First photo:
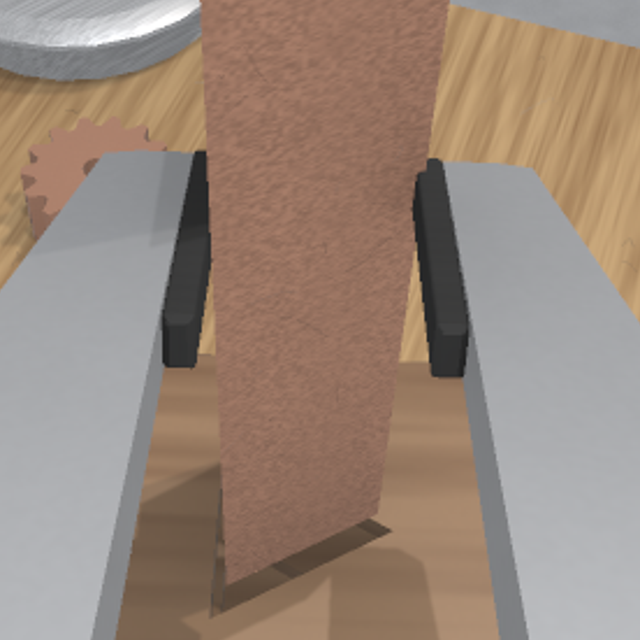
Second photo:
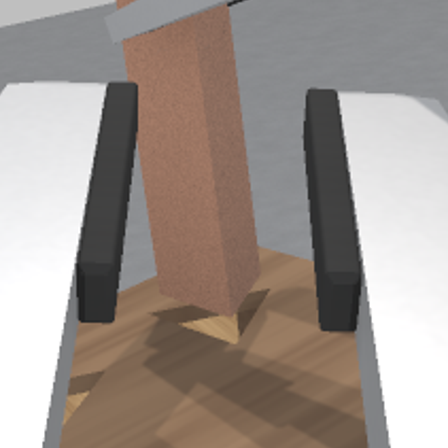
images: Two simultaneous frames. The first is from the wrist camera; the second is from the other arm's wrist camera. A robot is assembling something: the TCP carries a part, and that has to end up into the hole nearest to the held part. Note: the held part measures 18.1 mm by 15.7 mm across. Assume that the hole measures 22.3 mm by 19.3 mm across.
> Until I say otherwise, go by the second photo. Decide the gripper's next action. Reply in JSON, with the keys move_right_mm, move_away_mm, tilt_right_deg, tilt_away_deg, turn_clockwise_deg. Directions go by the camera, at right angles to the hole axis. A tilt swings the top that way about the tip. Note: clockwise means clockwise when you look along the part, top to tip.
{"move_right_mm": -0.4, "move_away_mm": -0.3, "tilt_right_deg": 0, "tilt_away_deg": 0, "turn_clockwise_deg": 0}
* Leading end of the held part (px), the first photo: (280, 510)
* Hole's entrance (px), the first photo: (275, 526)
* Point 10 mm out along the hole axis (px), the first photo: (276, 478)
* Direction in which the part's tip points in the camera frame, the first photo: [-0.02, 0.63, 0.78]
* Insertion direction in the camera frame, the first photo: [-0.02, 0.63, 0.78]
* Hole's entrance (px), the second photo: (217, 314)
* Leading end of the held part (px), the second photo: (217, 294)
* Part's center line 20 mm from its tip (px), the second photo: (202, 184)
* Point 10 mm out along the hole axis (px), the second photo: (210, 260)
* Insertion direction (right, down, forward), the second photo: [0.13, 0.92, 0.36]
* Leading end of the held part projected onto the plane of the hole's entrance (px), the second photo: (220, 313)
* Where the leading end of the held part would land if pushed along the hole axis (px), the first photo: (280, 526)
